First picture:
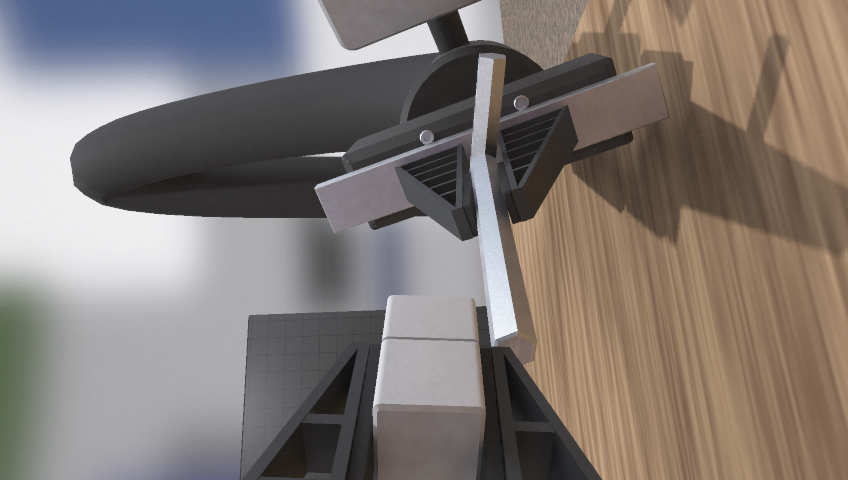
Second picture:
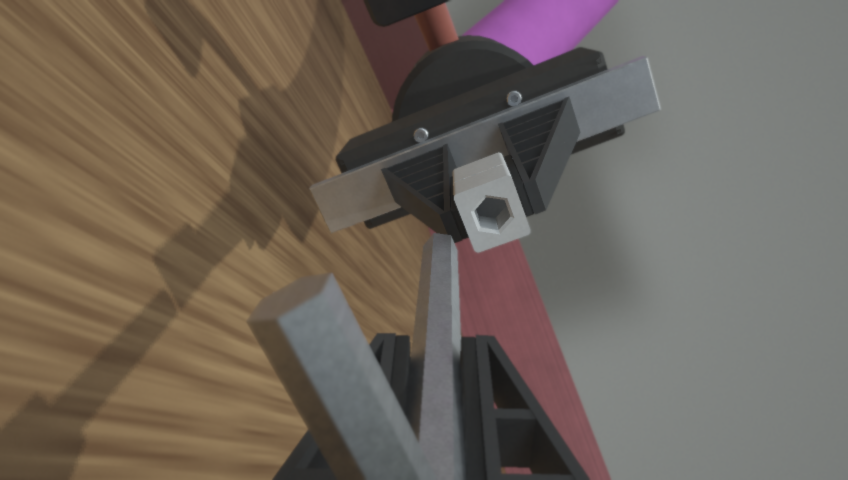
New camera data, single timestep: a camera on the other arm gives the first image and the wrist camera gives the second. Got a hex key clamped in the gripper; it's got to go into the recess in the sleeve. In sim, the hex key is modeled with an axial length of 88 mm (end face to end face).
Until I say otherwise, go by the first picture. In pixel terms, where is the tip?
[515, 352]
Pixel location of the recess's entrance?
[430, 335]
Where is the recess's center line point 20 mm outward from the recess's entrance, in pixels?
[431, 270]
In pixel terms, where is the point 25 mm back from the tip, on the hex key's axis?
[501, 270]
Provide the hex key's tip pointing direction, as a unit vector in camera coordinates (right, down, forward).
[-0.02, 0.48, -0.88]
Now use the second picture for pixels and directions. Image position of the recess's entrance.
[492, 214]
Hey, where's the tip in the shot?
[440, 247]
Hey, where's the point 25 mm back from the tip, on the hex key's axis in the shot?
[438, 293]
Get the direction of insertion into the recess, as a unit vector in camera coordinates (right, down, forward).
[0.03, -0.35, 0.94]
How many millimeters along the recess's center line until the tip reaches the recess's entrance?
0.1 mm
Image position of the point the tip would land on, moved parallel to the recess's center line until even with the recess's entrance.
[440, 247]
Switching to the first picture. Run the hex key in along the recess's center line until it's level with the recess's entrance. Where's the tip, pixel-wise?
[515, 352]
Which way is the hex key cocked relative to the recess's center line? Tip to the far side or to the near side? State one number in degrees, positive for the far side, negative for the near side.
1
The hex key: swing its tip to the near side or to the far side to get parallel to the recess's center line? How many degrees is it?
1° to the near side
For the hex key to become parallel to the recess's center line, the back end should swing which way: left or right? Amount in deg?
0°
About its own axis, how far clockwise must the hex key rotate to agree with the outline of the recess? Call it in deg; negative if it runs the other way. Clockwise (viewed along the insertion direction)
1
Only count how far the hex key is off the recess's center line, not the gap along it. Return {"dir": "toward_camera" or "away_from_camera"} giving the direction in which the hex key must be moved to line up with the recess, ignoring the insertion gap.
{"dir": "toward_camera"}
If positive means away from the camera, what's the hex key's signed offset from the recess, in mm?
+4.7 mm
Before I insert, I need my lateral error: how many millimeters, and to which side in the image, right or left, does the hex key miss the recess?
13.3 mm, right
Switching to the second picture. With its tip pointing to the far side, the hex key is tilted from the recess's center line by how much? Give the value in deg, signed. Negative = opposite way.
1
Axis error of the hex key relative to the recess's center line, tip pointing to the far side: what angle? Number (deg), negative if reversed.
1
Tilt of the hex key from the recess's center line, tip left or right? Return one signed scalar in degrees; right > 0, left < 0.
0
